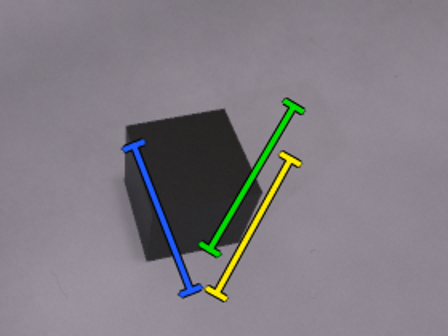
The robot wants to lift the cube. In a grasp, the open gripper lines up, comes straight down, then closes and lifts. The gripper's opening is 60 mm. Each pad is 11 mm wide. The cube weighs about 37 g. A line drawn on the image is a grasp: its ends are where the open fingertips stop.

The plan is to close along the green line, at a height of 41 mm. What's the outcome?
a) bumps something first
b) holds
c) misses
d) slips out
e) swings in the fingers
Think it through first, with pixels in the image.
Open fingertips: (209, 249) and (293, 106)
Way in: clear.
Between the pads: nothing. They close 6 mm short of it.
Answer: c
